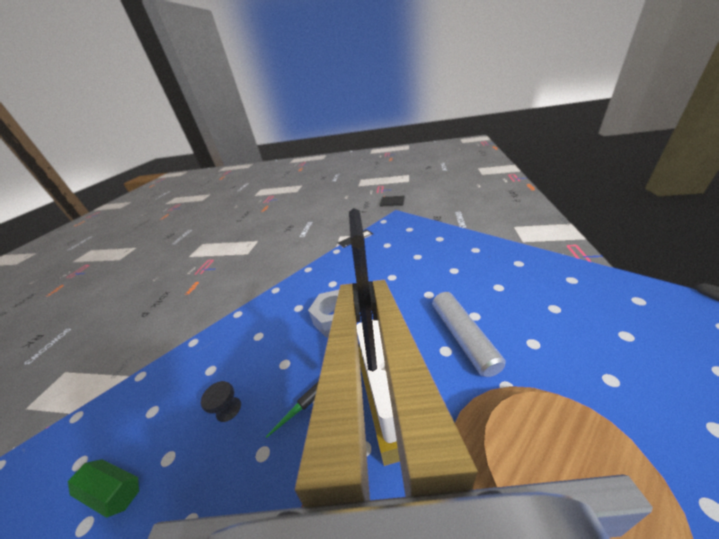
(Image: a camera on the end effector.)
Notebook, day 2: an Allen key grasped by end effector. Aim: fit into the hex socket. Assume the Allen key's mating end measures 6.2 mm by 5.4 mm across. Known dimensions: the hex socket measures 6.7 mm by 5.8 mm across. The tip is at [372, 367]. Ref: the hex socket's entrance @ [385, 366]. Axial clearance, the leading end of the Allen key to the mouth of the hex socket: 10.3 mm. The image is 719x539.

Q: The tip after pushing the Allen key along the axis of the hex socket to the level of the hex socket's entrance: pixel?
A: [374, 378]
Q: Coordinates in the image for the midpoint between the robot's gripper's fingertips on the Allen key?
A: [363, 291]
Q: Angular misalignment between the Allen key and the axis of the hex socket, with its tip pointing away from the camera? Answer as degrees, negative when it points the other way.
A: -5
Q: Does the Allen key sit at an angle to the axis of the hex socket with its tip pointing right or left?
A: left
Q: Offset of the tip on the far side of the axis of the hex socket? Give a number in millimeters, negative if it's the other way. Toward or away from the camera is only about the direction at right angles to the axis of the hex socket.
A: -6
